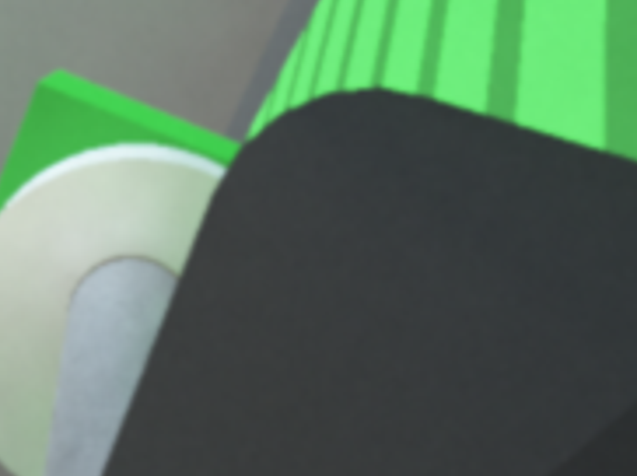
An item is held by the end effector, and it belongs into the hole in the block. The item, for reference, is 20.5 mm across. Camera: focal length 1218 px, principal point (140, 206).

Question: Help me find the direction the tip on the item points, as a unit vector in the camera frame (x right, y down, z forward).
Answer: [-0.02, -0.14, 0.99]

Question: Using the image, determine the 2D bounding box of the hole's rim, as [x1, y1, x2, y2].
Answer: [68, 254, 193, 377]

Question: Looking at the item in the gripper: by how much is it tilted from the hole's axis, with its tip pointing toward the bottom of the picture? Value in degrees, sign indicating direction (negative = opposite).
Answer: 1

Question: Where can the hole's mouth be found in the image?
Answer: (131, 316)

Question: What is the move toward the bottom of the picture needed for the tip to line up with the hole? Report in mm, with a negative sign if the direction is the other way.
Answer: 0.2

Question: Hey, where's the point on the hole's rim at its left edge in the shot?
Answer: (68, 316)

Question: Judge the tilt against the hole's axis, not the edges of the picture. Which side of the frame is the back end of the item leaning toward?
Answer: Right

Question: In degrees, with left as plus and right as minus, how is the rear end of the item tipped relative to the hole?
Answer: -2°

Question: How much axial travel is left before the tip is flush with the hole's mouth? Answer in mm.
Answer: Can't tell exactly from nearly end-on: roughly 0 to 10 mm. A look from the side would settle it.

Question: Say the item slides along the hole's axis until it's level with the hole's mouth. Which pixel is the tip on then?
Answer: (130, 315)
